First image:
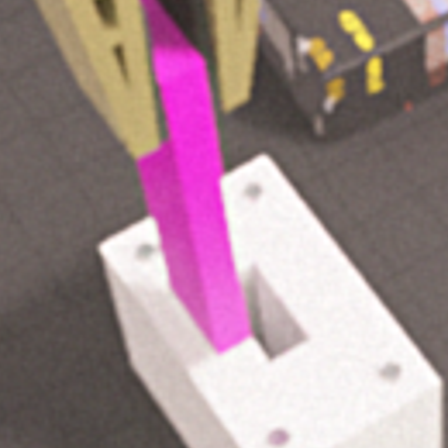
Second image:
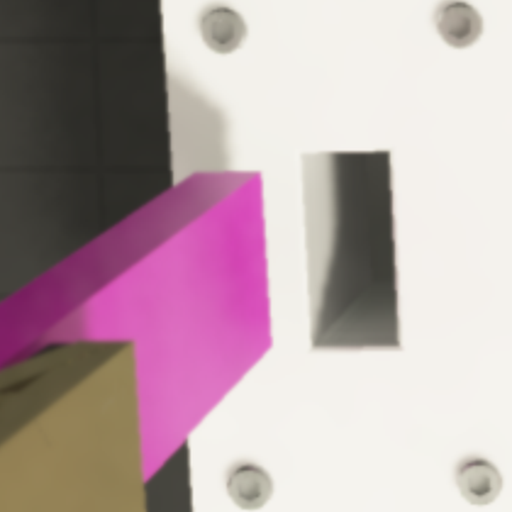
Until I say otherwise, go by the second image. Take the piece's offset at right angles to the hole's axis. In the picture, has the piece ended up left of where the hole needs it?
Yes
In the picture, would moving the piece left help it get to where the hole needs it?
No
